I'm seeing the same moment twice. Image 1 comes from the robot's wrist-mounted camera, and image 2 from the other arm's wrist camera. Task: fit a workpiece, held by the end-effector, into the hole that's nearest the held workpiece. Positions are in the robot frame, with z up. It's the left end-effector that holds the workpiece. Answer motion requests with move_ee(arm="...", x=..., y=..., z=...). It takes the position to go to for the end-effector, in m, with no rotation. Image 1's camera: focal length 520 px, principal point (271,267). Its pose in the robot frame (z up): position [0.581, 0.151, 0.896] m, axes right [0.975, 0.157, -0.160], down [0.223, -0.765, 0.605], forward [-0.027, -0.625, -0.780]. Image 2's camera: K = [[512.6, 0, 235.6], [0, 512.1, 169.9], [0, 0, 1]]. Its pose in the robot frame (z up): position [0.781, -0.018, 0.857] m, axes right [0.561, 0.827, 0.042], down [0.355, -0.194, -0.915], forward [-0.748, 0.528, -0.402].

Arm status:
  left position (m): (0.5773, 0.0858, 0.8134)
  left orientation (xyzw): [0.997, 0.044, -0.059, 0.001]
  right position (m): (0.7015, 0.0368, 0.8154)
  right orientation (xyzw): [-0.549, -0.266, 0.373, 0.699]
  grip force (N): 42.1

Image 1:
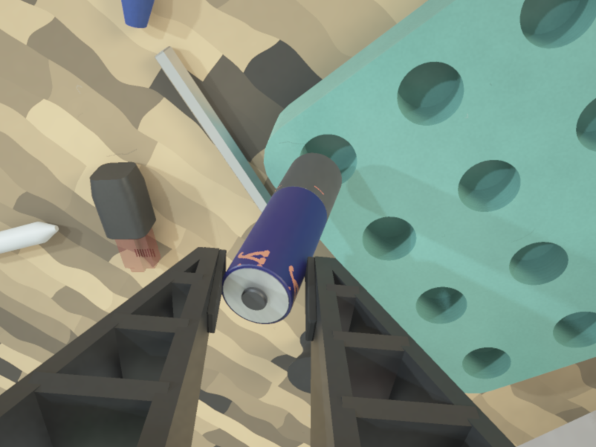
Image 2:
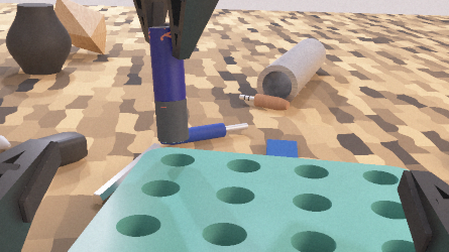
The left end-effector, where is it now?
(0.5773, 0.0858, 0.8134)

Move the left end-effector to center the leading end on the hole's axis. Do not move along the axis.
move_ee(arm="left", x=0.5798, y=0.0866, z=0.8134)
